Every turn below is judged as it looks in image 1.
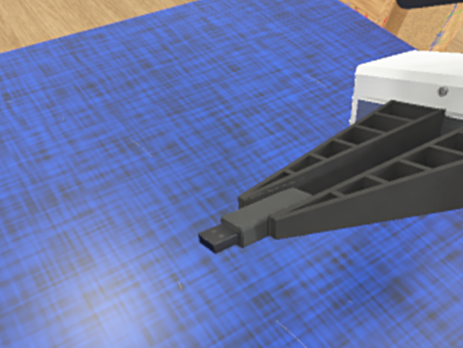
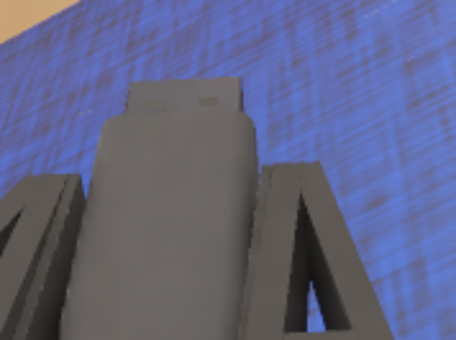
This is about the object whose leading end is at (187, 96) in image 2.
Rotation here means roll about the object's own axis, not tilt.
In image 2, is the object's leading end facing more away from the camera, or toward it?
away
